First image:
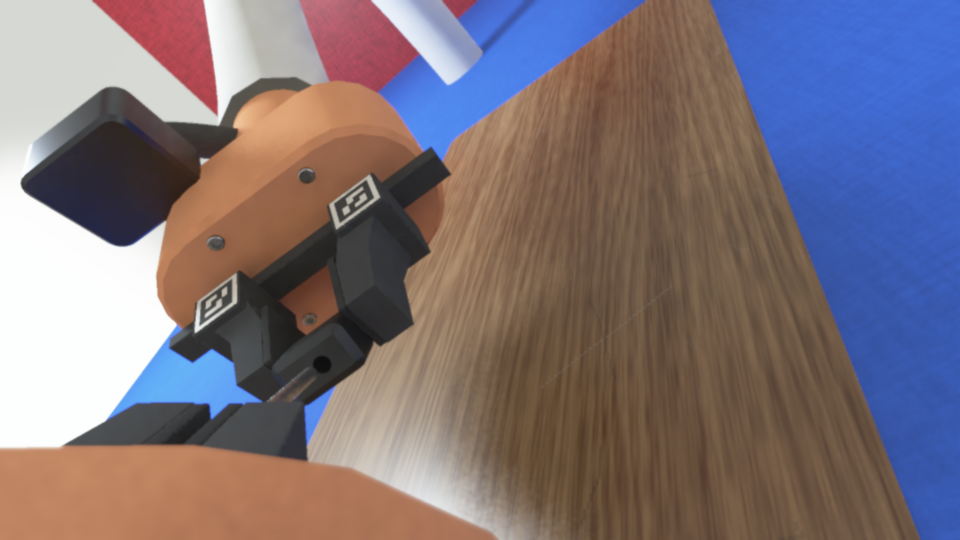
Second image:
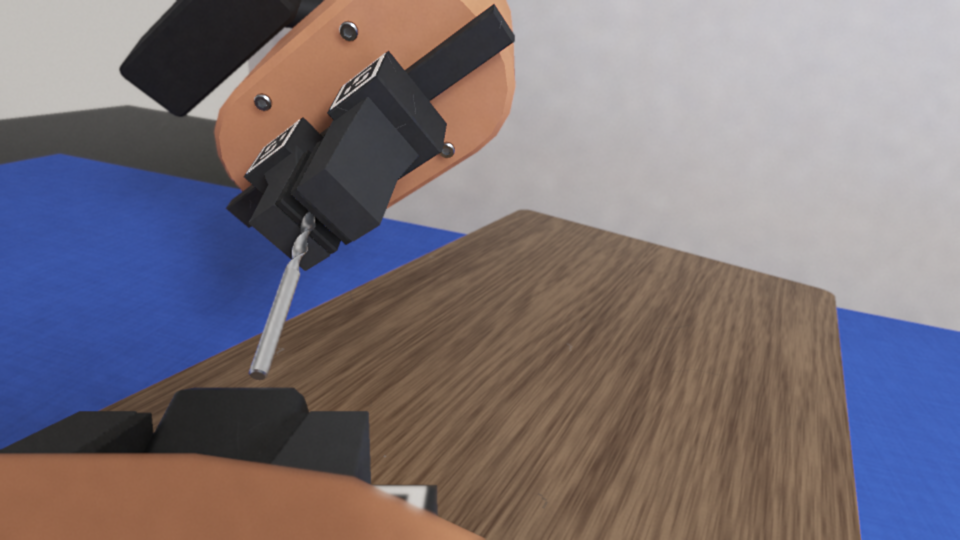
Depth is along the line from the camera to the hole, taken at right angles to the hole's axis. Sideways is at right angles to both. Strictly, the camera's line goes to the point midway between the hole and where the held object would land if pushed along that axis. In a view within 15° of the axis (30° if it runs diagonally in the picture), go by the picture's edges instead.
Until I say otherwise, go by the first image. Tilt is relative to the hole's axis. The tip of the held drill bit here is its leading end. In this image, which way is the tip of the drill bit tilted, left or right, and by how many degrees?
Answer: Right, 3.0 degrees
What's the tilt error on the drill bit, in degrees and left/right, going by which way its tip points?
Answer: 3.0° right
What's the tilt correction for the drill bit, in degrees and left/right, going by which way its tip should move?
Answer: 3.0° left
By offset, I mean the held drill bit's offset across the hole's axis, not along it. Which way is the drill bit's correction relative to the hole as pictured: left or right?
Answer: Right
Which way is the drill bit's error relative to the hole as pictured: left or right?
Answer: Left
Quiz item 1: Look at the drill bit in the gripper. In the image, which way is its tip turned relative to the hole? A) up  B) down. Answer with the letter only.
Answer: B
